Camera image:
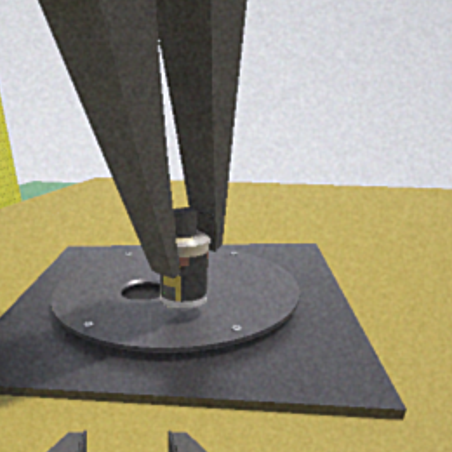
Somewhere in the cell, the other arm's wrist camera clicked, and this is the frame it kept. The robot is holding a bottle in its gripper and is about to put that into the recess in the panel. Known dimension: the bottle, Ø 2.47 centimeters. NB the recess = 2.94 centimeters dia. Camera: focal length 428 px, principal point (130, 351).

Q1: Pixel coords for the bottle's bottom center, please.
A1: (183, 301)
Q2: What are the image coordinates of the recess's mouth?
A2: (144, 289)
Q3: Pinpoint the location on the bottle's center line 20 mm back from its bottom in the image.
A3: (183, 265)
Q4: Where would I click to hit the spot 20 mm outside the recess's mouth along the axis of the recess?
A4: (142, 257)
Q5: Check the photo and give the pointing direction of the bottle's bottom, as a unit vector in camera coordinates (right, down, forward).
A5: [0.05, 0.86, 0.51]
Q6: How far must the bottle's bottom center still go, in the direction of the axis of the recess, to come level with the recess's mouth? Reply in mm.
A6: 6.5 mm
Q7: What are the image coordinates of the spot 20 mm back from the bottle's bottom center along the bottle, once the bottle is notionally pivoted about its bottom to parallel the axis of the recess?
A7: (182, 266)
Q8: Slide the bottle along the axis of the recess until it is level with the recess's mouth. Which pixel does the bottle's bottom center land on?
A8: (183, 312)
